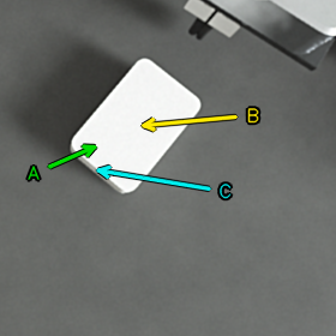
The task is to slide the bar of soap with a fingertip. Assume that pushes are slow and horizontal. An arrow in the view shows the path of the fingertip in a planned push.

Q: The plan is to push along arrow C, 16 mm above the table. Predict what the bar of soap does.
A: It slides, and turns clockwise by about 35° (seen from above).

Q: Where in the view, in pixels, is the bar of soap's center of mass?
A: (133, 126)

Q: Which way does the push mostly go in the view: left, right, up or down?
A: left

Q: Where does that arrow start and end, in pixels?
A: From (208, 188) to (99, 170)
